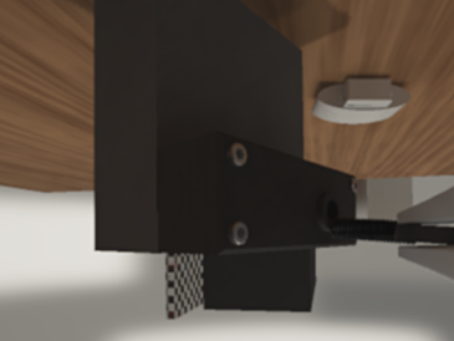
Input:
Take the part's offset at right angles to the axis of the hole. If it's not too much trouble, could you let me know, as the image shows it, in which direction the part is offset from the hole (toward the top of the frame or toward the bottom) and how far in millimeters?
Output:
Toward the bottom of the frame, 6.2 mm
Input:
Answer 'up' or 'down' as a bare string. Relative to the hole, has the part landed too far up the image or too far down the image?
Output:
down
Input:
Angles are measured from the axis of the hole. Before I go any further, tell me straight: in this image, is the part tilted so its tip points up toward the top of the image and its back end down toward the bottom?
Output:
Yes
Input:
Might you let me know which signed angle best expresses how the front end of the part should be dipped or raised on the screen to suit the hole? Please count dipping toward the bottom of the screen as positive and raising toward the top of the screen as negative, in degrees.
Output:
+5°
